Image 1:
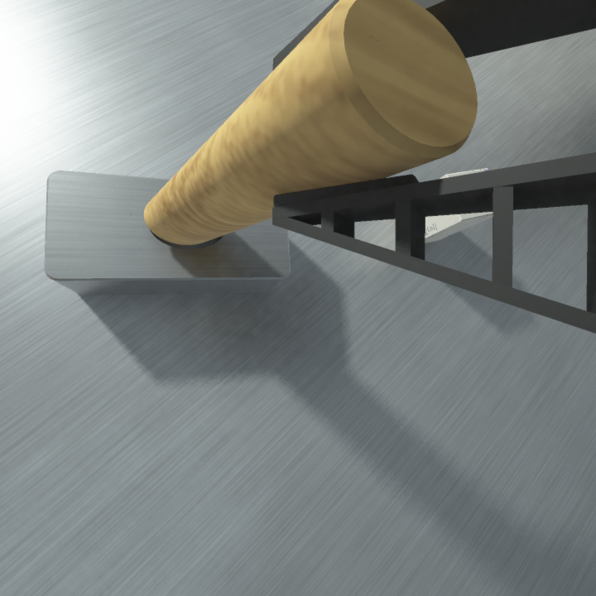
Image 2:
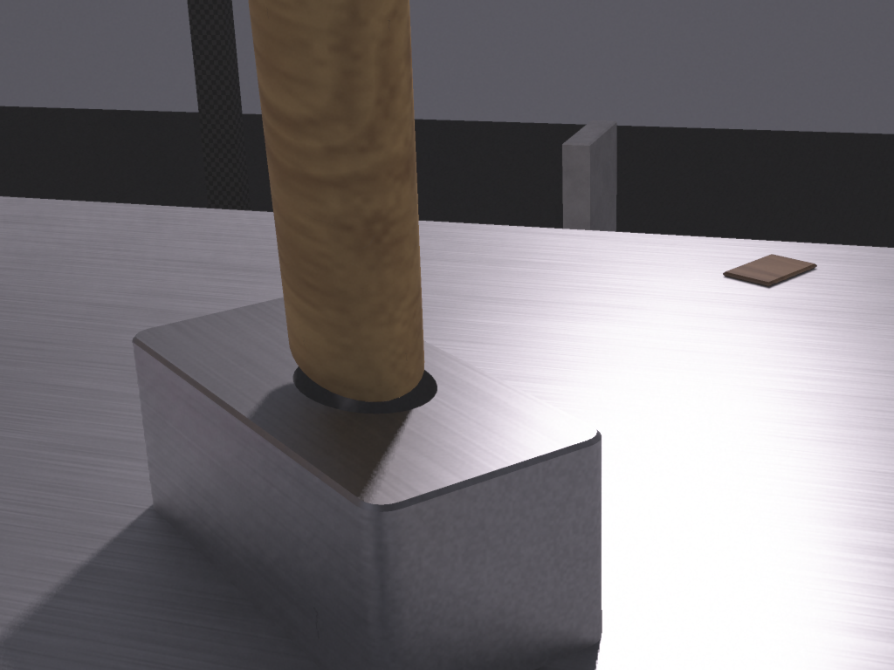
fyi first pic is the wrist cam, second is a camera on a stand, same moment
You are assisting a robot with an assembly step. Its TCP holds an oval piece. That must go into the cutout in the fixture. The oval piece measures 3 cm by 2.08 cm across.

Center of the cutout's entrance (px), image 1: [188, 223]
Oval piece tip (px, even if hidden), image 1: [182, 219]
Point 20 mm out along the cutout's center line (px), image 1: [188, 204]
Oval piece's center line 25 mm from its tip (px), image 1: [202, 207]
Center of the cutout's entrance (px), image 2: [364, 381]
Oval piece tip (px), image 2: [356, 355]
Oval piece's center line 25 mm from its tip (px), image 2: [346, 236]
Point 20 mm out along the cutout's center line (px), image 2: [356, 271]
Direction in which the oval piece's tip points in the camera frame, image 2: [0.03, 0.78, 0.62]
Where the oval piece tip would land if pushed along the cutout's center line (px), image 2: [357, 377]
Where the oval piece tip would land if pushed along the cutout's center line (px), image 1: [182, 223]
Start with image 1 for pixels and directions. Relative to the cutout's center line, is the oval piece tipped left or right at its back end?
Right
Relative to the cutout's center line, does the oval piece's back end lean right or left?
Right
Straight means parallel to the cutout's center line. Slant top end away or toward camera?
away
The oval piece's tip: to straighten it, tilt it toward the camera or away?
Toward, by 9°.
